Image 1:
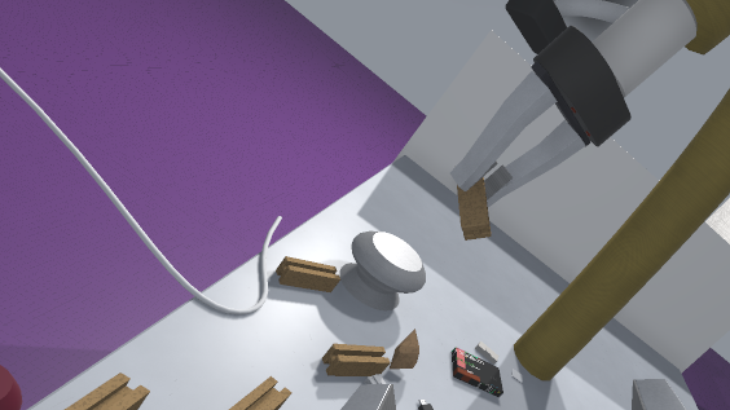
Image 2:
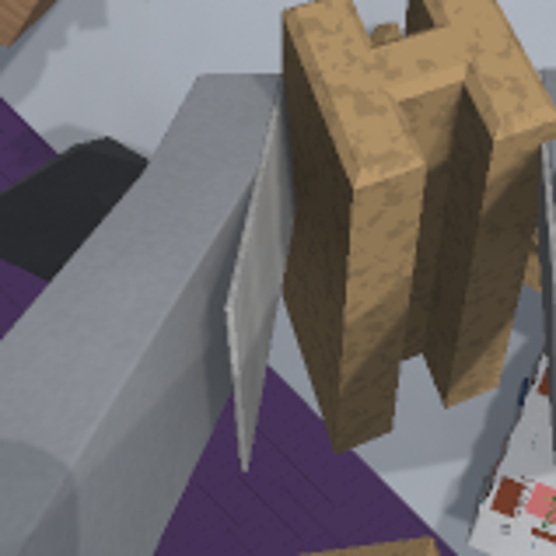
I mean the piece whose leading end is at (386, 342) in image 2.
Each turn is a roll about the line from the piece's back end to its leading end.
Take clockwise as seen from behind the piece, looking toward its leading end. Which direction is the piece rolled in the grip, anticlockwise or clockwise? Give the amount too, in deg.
anticlockwise, 23°
